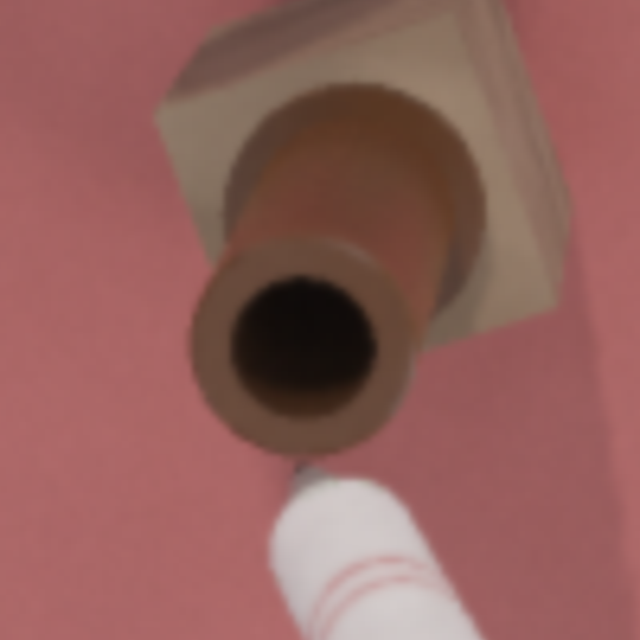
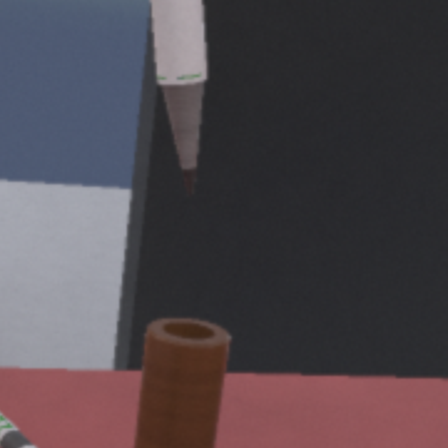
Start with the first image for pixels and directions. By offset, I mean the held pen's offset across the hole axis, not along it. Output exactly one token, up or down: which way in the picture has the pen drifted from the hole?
down
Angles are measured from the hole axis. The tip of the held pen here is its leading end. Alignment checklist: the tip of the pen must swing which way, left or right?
right
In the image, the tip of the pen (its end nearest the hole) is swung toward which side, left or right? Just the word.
left
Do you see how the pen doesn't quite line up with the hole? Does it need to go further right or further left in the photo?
It needs to go further left.
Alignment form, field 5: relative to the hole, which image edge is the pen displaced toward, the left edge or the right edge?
Right edge
